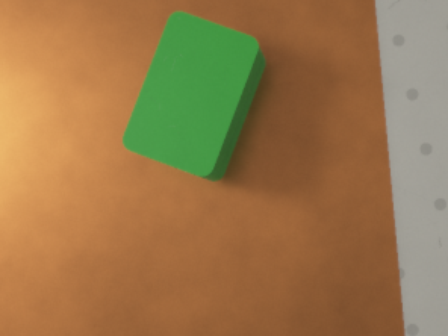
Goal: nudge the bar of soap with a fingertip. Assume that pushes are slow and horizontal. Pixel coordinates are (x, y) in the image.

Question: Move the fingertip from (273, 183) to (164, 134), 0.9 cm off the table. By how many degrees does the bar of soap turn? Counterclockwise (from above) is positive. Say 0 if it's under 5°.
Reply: -40
